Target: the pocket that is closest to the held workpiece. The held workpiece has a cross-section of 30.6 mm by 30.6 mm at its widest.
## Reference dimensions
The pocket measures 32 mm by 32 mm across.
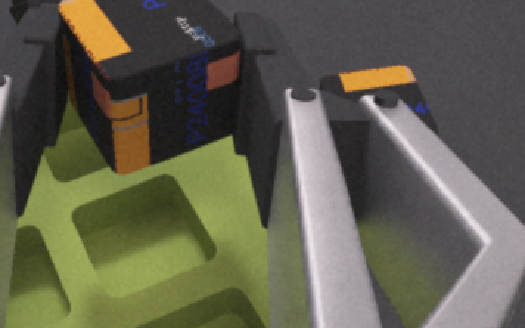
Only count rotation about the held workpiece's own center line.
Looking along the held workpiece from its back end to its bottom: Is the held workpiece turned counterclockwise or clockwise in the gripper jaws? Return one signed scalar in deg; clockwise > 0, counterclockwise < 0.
-27
